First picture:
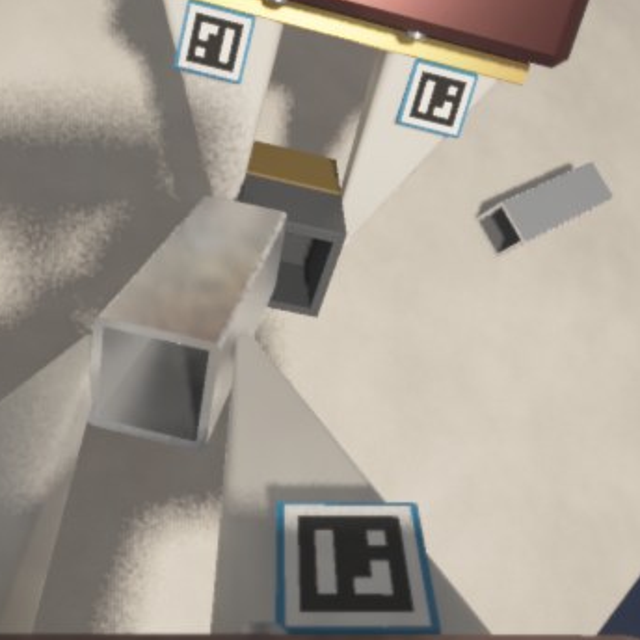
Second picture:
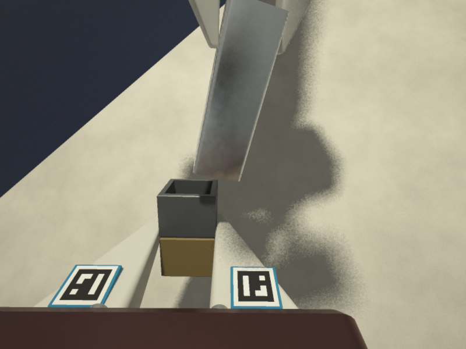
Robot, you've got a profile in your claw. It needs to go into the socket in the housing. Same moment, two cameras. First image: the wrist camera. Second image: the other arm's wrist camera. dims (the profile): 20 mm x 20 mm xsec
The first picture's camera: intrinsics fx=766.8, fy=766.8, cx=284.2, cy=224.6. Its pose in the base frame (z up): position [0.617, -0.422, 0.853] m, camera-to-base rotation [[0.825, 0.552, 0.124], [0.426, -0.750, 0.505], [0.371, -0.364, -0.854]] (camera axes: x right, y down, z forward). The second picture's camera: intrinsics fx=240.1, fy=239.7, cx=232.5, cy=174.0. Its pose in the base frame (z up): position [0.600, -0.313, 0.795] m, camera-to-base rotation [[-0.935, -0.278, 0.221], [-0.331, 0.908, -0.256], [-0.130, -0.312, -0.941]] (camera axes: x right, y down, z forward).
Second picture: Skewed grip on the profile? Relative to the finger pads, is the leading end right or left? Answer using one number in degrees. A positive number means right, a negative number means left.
-10
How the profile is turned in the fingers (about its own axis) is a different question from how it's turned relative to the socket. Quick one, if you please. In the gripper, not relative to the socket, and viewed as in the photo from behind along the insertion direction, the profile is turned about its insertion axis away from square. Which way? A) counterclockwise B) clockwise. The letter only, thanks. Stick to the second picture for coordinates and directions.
B
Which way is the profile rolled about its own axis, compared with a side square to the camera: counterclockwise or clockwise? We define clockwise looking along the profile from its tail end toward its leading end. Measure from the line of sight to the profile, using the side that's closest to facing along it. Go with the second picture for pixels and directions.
Counterclockwise
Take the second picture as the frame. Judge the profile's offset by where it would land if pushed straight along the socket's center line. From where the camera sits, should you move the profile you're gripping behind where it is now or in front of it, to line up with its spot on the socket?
Behind
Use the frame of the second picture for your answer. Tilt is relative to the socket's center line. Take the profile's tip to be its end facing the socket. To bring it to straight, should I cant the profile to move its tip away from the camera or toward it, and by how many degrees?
Tip toward the camera, 9°
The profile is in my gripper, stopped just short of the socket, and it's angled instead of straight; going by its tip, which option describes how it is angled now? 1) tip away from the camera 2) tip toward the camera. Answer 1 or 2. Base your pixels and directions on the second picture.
1
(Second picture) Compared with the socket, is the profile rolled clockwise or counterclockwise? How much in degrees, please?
6 degrees counterclockwise
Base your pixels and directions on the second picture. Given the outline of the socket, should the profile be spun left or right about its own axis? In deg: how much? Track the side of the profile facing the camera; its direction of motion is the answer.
6 degrees left
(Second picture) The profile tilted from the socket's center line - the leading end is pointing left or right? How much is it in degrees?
11 degrees left
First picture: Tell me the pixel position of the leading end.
(239, 243)
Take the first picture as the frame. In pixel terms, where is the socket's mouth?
(281, 267)
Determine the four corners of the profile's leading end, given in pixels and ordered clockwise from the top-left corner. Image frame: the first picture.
(202, 194), (288, 212), (274, 291), (192, 273)
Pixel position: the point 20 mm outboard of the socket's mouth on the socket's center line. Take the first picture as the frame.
(281, 315)
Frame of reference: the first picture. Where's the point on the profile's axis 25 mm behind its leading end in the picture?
(211, 287)
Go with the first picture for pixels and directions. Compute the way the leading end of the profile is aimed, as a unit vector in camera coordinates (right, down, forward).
[0.17, -0.33, 0.93]
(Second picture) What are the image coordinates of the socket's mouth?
(190, 186)
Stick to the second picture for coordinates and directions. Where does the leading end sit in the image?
(216, 168)
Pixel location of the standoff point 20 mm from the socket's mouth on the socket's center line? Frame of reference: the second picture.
(189, 148)
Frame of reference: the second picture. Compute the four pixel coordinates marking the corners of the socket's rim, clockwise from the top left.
(174, 180), (212, 180), (210, 194), (164, 193)
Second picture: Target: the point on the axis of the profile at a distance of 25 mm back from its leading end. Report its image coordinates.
(229, 113)
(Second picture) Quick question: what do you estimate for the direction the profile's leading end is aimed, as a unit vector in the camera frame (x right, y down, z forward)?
[-0.25, 0.89, 0.39]
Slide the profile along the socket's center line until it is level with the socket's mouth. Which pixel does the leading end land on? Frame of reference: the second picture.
(215, 195)
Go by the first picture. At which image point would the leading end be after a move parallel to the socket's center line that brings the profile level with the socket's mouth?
(241, 214)
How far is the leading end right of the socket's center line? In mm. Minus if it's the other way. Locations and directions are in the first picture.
-11
